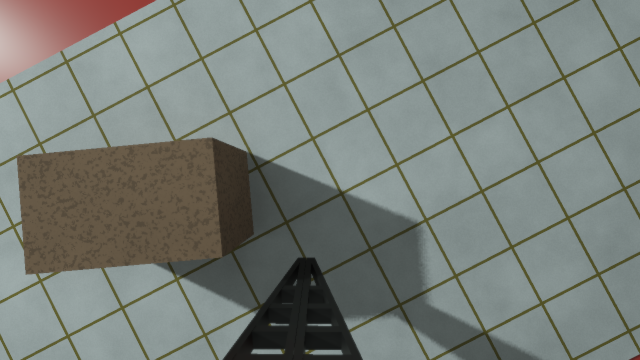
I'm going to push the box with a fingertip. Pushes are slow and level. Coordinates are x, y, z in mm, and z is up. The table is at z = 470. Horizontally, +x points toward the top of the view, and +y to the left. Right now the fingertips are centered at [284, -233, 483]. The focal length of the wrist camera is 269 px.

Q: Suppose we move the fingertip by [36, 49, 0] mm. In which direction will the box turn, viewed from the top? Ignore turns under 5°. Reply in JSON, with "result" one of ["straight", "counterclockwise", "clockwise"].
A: {"result": "counterclockwise"}

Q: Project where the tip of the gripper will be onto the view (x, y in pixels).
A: [220, 198]

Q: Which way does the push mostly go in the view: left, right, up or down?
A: left

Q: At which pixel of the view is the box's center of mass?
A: [156, 202]
